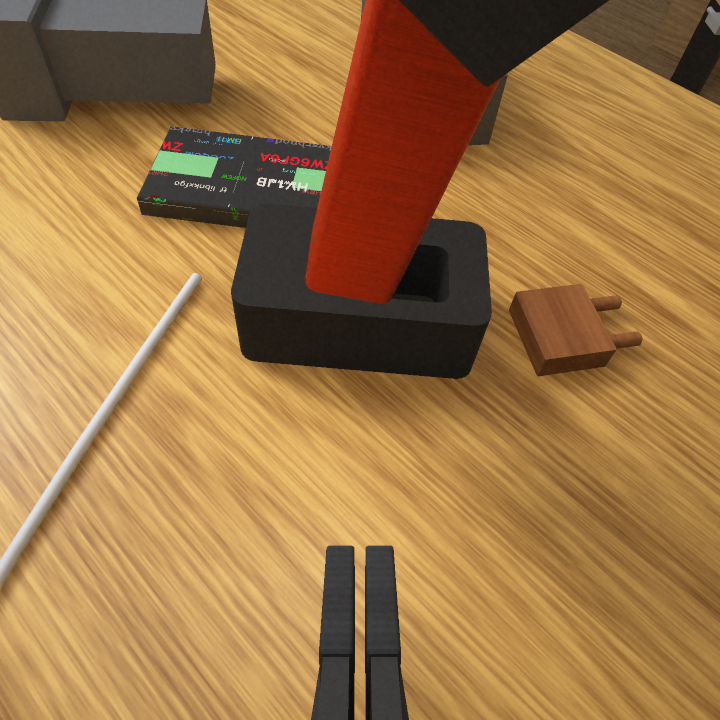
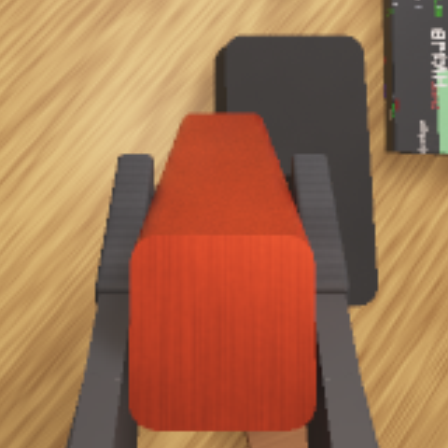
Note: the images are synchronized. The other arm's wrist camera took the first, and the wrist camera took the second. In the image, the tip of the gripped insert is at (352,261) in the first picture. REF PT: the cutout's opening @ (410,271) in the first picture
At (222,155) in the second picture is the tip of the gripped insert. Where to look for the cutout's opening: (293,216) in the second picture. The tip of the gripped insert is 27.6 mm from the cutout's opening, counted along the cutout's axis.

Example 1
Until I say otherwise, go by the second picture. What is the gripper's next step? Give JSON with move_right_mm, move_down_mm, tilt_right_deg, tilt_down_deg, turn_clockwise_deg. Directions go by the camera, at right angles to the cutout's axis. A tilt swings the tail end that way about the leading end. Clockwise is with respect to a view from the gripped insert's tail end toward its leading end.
{"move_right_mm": 24.5, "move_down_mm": 17.5, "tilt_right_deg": 8, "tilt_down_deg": -9, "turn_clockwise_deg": 0}
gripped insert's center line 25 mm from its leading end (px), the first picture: (375,194)
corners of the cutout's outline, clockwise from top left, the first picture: (374,240), (448,247), (449,303), (370,296)
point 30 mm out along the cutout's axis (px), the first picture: (425,194)
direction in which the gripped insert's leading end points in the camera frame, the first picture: [-0.21, 0.43, 0.88]
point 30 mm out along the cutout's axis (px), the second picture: (319,227)
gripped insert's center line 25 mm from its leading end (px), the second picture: (222,176)
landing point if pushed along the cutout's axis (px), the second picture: (209,154)
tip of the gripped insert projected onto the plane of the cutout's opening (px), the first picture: (347,328)
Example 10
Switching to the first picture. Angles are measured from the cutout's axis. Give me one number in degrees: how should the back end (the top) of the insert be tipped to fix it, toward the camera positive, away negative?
-7°
